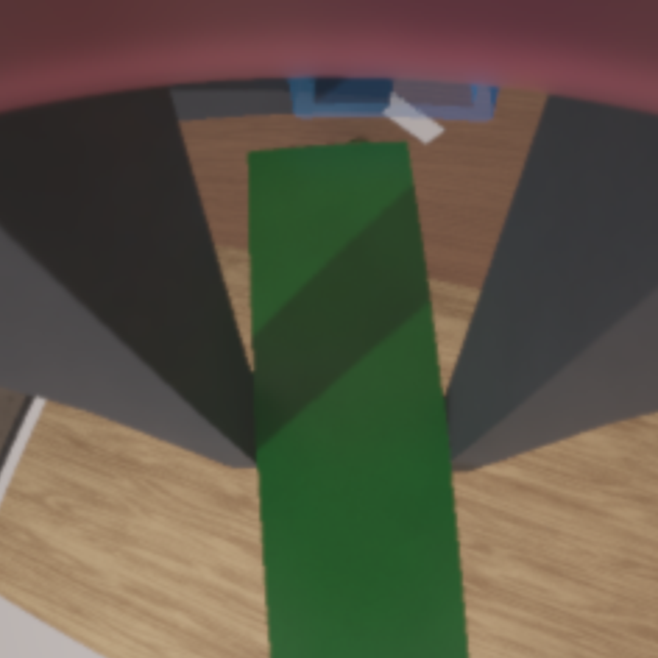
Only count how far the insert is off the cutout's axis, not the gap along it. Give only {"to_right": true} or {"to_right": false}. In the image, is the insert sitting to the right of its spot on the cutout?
{"to_right": false}
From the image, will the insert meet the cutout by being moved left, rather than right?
No
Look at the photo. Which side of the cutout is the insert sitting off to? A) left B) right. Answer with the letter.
A
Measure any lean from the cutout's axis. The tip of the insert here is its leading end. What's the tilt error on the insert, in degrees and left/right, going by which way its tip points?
6° left
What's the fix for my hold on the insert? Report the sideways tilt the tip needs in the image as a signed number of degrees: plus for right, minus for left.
6°
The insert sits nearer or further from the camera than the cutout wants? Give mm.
Further, 17.2 mm.
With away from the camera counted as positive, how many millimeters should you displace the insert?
-17.2 mm
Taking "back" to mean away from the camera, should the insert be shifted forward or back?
forward
